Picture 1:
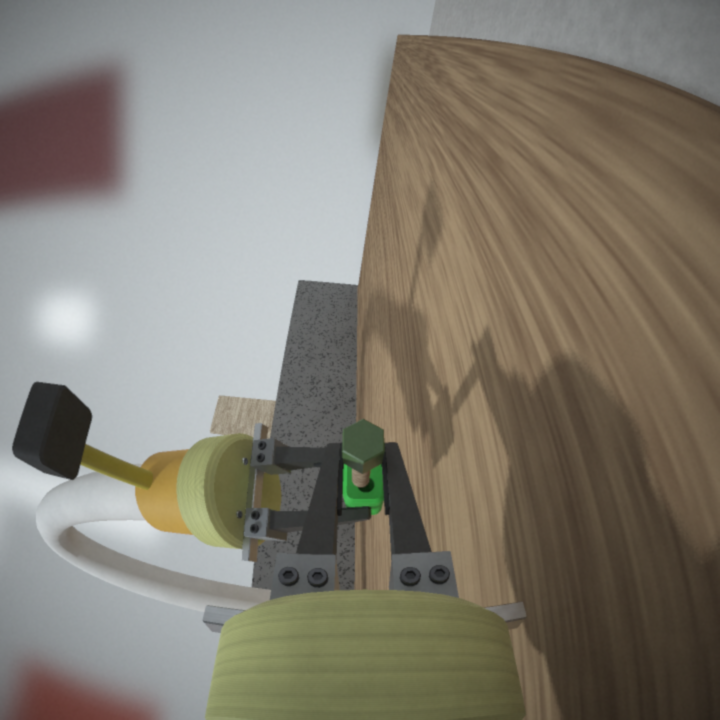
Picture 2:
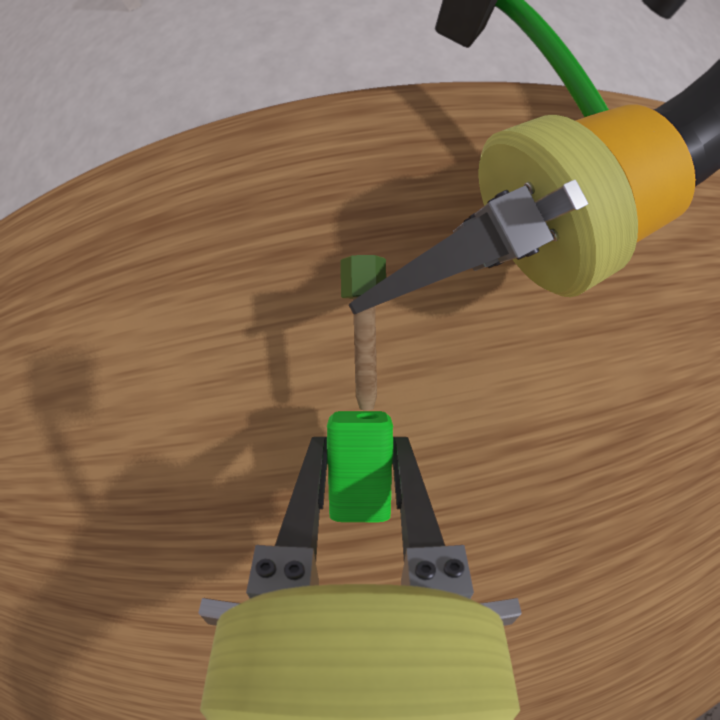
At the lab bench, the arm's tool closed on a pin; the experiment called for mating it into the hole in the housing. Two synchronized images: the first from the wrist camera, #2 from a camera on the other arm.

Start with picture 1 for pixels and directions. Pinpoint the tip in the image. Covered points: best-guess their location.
(360, 481)
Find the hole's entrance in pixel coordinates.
(365, 484)
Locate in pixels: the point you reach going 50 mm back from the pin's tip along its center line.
(362, 447)
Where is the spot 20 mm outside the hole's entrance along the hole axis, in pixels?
(366, 474)
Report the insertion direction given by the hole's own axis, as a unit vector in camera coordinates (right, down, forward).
[0.01, 0.52, 0.85]
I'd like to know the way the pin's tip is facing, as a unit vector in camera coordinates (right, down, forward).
[-0.02, 0.55, 0.84]
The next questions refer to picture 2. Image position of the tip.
(366, 408)
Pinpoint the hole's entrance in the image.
(367, 416)
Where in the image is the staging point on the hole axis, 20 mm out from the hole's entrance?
(367, 366)
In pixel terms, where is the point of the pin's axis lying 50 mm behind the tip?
(363, 279)
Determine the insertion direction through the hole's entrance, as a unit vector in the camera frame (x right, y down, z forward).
[0.00, 0.99, 0.13]
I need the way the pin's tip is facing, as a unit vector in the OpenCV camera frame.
[0.02, 0.99, 0.10]
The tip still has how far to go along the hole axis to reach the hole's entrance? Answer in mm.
4 mm
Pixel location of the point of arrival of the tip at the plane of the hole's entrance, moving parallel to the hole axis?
(366, 417)
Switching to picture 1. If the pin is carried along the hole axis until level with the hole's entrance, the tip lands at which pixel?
(360, 483)
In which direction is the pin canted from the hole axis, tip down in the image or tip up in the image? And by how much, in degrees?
Down, 1°
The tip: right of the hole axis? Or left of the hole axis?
Left
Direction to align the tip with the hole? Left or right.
Right
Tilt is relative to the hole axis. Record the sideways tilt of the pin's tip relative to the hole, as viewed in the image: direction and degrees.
Left, 2°
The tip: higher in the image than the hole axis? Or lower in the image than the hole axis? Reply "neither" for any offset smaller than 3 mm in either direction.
neither
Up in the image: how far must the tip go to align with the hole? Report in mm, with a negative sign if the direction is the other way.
-1
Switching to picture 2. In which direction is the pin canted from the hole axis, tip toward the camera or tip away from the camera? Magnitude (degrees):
Toward, 2°
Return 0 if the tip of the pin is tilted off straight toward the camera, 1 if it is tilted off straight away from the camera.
0
